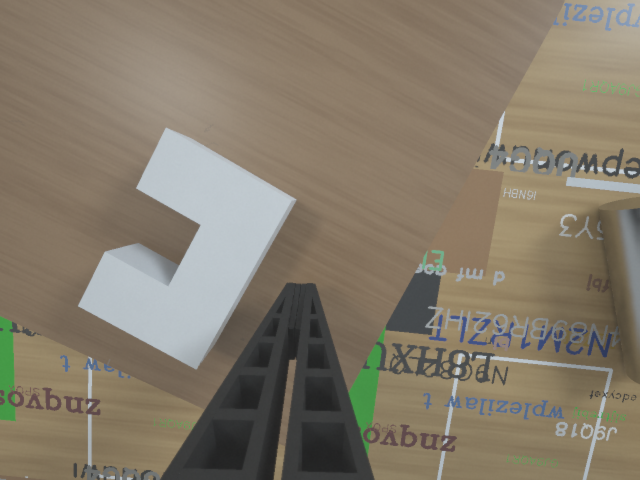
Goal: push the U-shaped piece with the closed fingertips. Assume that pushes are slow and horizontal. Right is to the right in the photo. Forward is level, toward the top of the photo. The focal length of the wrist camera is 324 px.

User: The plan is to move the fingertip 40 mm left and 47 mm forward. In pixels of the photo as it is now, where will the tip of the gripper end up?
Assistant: (213, 198)

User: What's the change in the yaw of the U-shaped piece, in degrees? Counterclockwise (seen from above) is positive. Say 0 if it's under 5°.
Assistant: 39

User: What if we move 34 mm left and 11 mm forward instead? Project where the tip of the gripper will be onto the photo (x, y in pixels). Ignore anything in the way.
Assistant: (230, 273)

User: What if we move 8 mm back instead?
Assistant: (301, 312)

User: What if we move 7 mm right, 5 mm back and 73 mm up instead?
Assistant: (308, 403)

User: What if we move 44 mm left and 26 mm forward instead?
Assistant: (207, 244)
